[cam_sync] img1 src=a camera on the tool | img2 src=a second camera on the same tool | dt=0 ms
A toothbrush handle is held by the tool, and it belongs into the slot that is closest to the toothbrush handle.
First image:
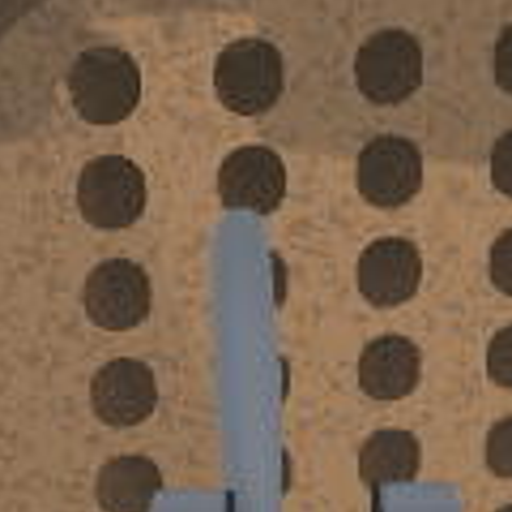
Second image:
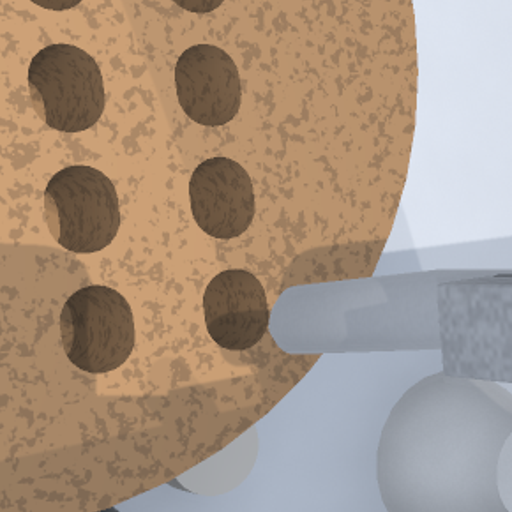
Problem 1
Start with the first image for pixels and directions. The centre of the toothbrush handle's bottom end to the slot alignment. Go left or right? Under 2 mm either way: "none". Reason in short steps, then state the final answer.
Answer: Leading end at (238, 226), slot at (249, 76)
Gap along the axis ≈ 60.8 mm
Pushed straight in, it lands at (212, 80)
Its miss has a component of 36.2 px left
Scale that way ≈ 5.1 px/mm
Offset = 36.2 / 5.1 = 7.1 mm
=> Right
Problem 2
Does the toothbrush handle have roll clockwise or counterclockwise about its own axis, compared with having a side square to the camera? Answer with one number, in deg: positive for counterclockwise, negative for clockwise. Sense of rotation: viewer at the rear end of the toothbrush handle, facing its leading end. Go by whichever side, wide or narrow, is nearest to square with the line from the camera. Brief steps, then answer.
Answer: Across its leading end, its midline runs from (224, 222) to (252, 229)
Square to the camera, that would run from (223, 227) to (253, 224)
So it's rolled about 21° clockwise
=> -21
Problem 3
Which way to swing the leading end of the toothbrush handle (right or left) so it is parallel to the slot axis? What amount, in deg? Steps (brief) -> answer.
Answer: Leading end at (238, 226)
50 mm back along its center line: (250, 432)
If it were straight, that would be at (272, 421)
The difference has a component of 23.7 px left
At about 8.35 px/mm, that's 23.7 / 8.35 = 2.8 mm
Its rear end leans asin(2.8 / 50) = 3° that way, so its leading end points right
=> Left, 3°
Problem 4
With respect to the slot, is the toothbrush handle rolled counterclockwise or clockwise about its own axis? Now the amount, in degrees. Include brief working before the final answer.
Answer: Across its leading end, its midline runs from (224, 222) to (252, 229)
Matched to the slot, that would run from (223, 226) to (253, 225)
So it's rolled about 20° clockwise
=> Clockwise, 20°
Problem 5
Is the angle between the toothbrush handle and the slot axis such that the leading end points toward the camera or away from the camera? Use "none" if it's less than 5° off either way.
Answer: none
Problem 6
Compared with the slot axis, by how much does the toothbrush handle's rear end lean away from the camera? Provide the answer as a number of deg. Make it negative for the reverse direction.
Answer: 1
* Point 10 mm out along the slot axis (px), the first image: (253, 95)
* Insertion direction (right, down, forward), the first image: [-0.14, -0.27, 0.95]
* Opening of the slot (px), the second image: (98, 329)
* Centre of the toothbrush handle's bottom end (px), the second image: (282, 321)
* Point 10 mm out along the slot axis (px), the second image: (117, 329)
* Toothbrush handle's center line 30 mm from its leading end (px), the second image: (395, 312)
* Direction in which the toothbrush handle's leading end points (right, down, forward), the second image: [-0.67, 0.06, 0.74]
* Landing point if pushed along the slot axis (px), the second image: (135, 322)
